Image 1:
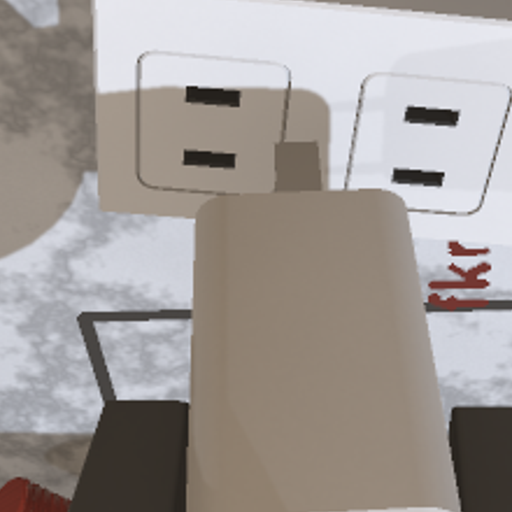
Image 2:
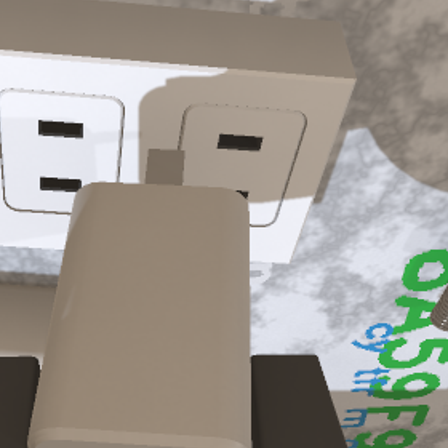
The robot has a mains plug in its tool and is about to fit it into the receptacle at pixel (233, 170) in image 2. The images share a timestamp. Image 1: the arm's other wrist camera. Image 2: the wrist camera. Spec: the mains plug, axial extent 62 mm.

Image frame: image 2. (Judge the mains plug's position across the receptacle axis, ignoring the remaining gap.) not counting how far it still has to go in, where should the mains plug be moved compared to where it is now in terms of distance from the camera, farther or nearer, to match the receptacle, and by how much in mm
farther, 4.7 mm

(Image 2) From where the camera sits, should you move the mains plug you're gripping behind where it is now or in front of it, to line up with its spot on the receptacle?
Behind

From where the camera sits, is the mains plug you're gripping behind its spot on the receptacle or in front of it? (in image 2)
In front

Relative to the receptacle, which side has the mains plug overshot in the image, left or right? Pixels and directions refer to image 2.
Left

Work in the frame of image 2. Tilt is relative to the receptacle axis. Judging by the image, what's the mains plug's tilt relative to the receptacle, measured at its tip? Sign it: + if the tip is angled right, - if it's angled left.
5°

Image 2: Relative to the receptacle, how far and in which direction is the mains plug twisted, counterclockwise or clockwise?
It's twisted 6° counterclockwise.

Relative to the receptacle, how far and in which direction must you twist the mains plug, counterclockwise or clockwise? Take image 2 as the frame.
Twist it 6° clockwise.
